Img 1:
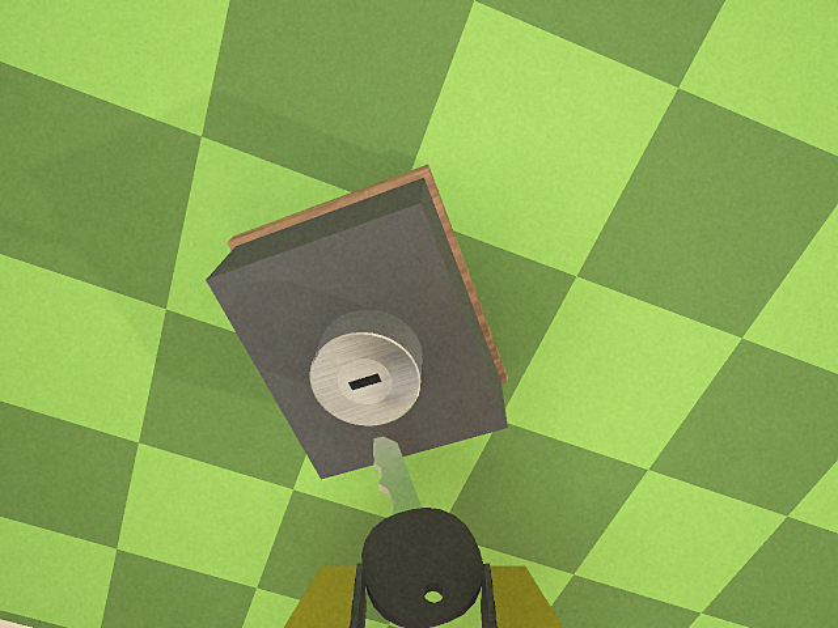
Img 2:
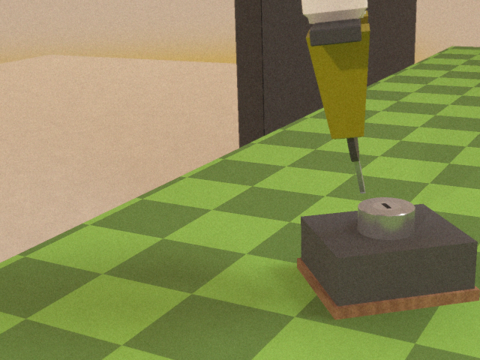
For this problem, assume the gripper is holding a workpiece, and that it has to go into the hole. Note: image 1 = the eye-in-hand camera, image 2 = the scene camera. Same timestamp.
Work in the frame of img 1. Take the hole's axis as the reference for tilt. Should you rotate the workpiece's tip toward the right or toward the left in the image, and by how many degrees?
Toward the right, 22°
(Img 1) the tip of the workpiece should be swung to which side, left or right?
right
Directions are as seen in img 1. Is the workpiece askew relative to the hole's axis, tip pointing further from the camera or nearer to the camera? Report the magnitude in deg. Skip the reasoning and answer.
6 deg nearer
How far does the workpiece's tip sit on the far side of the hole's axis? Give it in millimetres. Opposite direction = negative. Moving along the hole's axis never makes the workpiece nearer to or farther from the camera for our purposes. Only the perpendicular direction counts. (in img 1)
11
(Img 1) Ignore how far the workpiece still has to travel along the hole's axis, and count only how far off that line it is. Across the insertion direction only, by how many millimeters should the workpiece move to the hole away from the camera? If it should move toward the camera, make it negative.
-11 mm
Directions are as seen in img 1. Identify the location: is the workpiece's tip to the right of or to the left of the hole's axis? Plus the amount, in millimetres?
6 mm right
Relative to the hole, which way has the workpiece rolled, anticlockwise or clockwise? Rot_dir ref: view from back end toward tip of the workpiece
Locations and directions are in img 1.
clockwise
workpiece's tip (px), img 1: (378, 440)
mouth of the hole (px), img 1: (364, 381)
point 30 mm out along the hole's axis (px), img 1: (347, 460)
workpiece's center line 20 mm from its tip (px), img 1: (401, 505)
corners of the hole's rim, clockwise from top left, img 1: (347, 382), (377, 373), (381, 381), (352, 390)
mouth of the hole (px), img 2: (386, 205)
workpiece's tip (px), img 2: (363, 191)
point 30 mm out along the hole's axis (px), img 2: (387, 148)
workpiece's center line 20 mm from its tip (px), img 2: (356, 160)
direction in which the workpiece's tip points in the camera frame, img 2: [0.25, 0.78, 0.57]
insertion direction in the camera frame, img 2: [0.03, 0.96, 0.29]
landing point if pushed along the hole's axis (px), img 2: (362, 208)
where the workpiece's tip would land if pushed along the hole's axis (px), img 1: (381, 419)
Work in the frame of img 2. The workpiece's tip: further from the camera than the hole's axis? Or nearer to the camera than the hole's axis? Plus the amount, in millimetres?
4 mm nearer
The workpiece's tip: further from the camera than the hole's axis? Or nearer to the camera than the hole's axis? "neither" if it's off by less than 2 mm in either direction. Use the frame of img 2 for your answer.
nearer
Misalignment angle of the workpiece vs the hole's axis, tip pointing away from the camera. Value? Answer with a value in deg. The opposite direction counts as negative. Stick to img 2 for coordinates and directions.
21
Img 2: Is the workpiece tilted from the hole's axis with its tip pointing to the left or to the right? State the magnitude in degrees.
9 deg right
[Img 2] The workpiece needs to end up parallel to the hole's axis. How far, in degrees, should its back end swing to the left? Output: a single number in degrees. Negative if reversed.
-9
